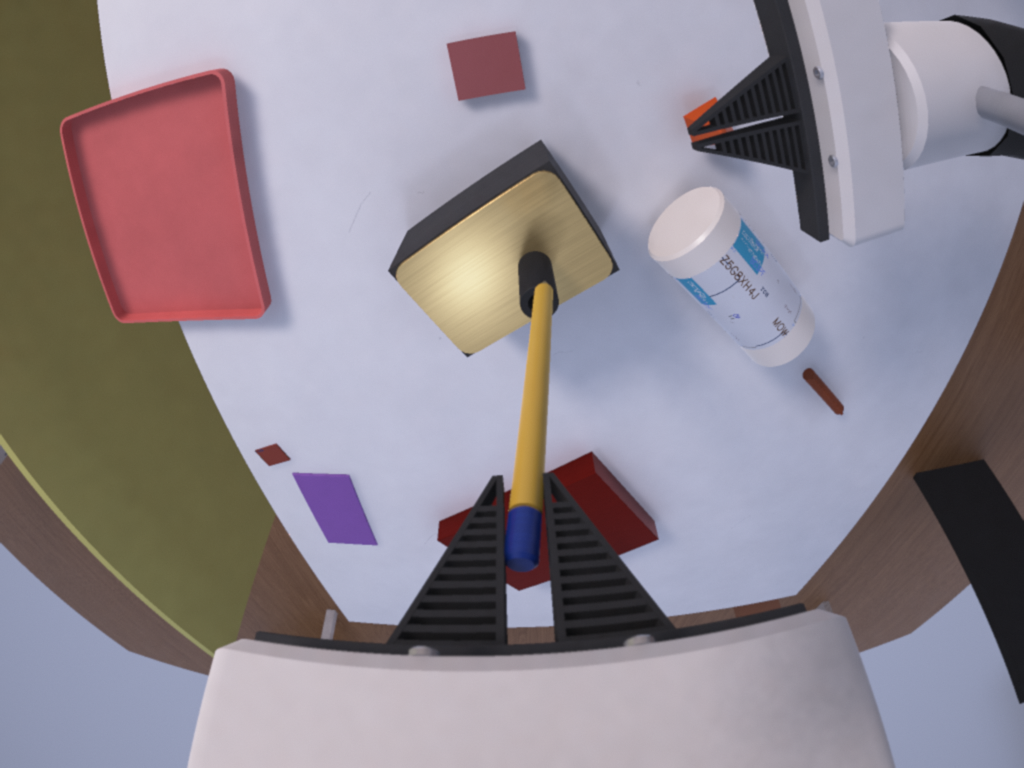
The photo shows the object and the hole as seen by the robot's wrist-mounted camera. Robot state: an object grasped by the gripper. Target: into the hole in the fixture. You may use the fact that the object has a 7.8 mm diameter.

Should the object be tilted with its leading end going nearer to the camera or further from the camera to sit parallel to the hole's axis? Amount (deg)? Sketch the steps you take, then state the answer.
If it were straight, the object would be seen about 27° from end-on
It's seen about 24° from end-on
Its tail end leans 27 - 24 = 3° nearer to the camera, so its leading end points further from the camera
Answer: Nearer, 3 deg
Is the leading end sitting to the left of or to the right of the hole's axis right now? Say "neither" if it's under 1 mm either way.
Right
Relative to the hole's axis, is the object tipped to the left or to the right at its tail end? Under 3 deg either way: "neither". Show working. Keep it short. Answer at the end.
Leading end at (544, 281)
50 mm back along its center line: (540, 338)
If it were straight, that would be at (554, 344)
The difference has a component of 13.0 px to the left
At about 2.81 px/mm, that's 13.0 / 2.81 = 4.6 mm
Its tail end leans asin(4.6 / 50) = 5° that way, so its leading end points to the right
Answer: Left
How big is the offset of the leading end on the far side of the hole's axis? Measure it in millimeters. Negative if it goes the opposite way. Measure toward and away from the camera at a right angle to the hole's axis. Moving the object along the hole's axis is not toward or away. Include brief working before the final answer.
Leading end at (544, 281), hole at (539, 303)
Gap along the axis ≈ 3.7 mm
Pushed straight in, it lands at (544, 277)
Its miss has a component of 25.2 px nearer to the camera
Scale that way ≈ 1.92 px/mm
Offset = 25.2 / 1.92 = 13.1 mm
Answer: -13.1
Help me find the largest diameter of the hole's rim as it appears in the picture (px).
23 px
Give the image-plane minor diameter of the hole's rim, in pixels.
20 px
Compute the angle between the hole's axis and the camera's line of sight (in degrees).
30 deg
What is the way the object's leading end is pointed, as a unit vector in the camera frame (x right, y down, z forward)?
[0.09, -0.59, 0.80]
